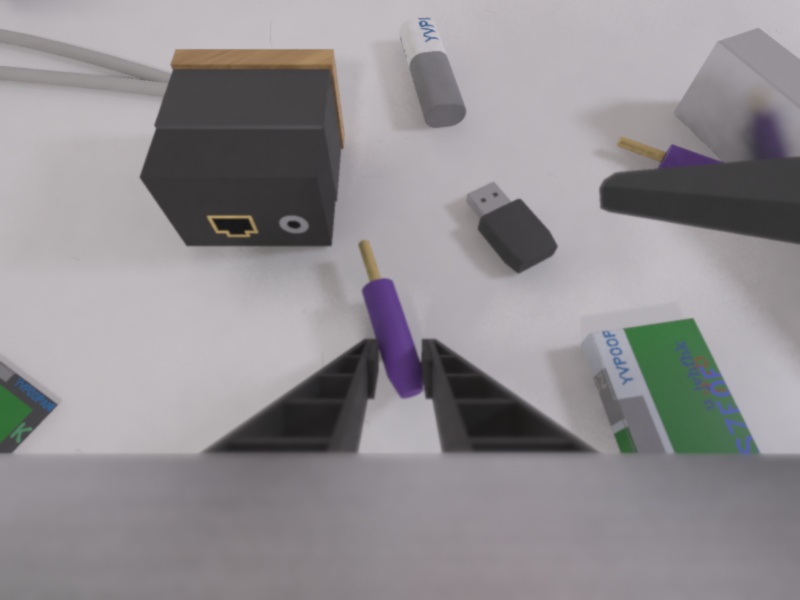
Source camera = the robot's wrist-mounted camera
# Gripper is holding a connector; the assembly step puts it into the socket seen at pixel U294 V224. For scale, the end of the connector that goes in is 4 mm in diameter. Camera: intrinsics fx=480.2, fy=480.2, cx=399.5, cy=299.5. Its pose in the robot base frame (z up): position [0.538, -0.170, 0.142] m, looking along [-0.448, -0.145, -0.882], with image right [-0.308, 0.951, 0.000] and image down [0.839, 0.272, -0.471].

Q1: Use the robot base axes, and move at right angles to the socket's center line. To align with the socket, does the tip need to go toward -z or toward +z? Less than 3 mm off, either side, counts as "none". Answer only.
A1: +z
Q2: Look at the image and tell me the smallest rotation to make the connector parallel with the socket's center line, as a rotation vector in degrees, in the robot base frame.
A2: [0, -1, -17]
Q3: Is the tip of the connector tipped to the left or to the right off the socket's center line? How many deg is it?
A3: 17 degrees left
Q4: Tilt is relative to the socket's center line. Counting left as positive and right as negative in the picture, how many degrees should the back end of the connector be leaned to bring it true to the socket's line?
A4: 17°
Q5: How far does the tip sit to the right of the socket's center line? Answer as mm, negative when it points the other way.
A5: +23
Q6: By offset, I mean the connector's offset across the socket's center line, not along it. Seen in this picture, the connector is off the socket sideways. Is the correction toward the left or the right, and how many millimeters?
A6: Toward the left, 23 mm
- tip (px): (363, 242)
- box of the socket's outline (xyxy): [286, 220, 301, 228]
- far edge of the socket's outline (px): (294, 228)
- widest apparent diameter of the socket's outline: 15 px
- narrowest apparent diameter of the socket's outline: 8 px
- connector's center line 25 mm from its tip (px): (383, 306)
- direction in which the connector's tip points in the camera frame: [-0.29, -0.85, 0.44]
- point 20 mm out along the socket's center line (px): (287, 276)
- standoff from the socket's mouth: 4 mm
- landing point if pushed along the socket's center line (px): (363, 232)
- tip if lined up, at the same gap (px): (292, 234)
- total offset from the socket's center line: 23 mm
